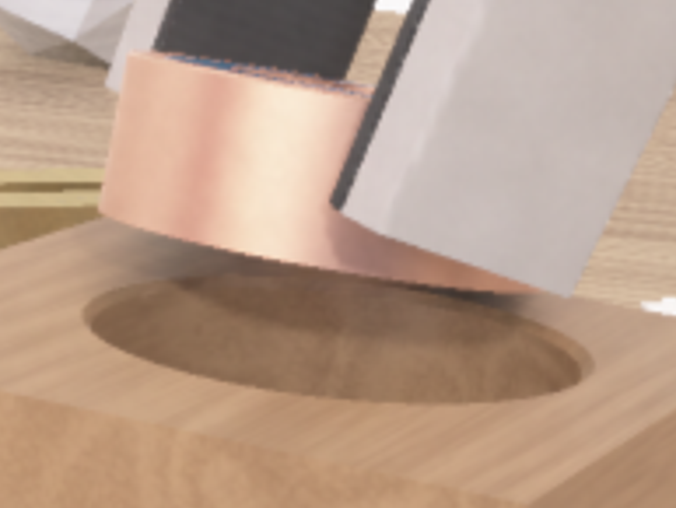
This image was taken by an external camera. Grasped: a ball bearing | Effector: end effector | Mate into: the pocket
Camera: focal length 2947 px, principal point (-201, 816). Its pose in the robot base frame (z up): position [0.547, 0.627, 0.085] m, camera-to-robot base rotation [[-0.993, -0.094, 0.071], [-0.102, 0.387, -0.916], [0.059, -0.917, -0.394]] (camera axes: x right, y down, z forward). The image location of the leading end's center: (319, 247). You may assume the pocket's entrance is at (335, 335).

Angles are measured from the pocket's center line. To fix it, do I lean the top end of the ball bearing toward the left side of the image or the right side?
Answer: Left side

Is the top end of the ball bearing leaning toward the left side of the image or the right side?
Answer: Right side

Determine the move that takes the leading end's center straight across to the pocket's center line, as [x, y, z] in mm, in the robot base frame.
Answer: [-0.6, 20.1, 0.0]

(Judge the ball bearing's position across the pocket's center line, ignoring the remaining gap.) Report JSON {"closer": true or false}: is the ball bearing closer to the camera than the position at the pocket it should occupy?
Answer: {"closer": false}

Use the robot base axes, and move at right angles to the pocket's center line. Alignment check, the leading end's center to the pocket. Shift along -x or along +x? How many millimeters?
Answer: -x, 1 mm

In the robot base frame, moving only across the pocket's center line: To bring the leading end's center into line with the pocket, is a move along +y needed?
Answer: Yes

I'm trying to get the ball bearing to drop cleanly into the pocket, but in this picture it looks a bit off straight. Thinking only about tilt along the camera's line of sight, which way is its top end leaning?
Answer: Away from the camera

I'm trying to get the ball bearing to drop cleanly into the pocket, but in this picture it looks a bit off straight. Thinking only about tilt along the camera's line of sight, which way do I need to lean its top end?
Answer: Toward the camera
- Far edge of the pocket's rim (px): (341, 283)
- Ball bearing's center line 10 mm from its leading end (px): (342, 137)
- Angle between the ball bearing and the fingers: 11°
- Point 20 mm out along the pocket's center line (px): (366, 98)
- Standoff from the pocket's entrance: 3 mm
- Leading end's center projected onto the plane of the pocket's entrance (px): (315, 282)
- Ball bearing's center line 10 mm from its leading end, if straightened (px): (333, 137)
